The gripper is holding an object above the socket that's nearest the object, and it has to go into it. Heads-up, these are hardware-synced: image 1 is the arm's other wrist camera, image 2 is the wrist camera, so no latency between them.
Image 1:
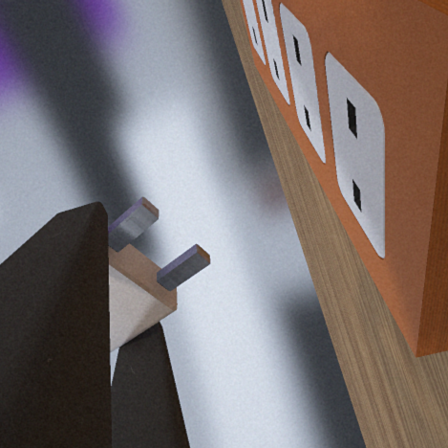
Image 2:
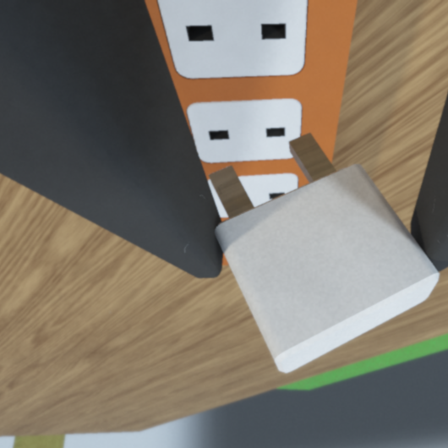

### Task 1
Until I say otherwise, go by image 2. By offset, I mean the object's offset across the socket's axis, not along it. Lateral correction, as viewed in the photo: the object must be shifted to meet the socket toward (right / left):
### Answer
Left

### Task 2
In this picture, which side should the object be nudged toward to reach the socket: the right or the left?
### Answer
It should be nudged toward the left.

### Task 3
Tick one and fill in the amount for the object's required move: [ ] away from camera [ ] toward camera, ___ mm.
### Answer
Toward camera, 2 mm

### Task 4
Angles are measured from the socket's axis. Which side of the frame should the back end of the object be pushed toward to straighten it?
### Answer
Left

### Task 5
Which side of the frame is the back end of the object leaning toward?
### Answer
Right

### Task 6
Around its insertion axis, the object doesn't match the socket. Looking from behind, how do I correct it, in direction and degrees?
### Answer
Clockwise by 5°

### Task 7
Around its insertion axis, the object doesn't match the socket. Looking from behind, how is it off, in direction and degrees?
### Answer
Counter-clockwise by 5°

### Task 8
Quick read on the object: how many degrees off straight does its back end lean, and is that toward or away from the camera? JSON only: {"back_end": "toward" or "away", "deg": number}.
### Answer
{"back_end": "toward", "deg": 2}

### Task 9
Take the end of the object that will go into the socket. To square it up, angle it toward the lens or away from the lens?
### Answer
Toward the lens
